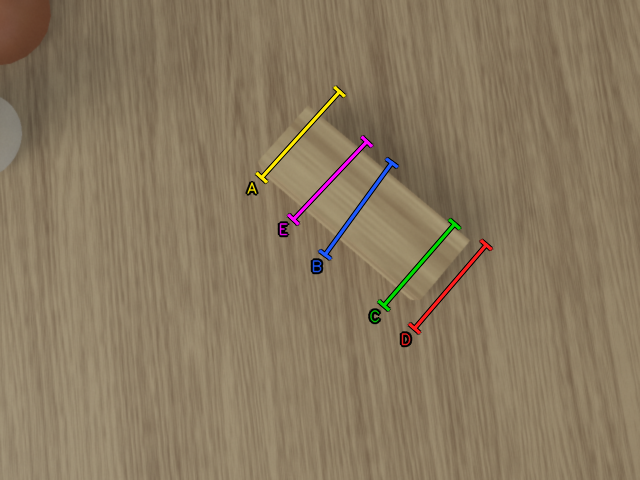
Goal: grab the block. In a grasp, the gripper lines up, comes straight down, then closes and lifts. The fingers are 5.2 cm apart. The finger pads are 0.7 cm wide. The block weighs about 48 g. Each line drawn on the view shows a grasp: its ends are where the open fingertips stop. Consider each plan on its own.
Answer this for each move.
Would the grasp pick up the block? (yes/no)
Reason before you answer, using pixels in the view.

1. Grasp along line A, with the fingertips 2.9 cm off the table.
Open fingertips: (261, 177) and (339, 91)
Way in: clear.
Between the pads: nothing. They close 0.4 cm short of it.
Answer: no

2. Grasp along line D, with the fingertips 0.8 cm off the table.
Open fingertips: (414, 328) and (486, 244)
Way in: clear.
Between the pads: nothing. They close 0.5 cm to the side of it.
Answer: no
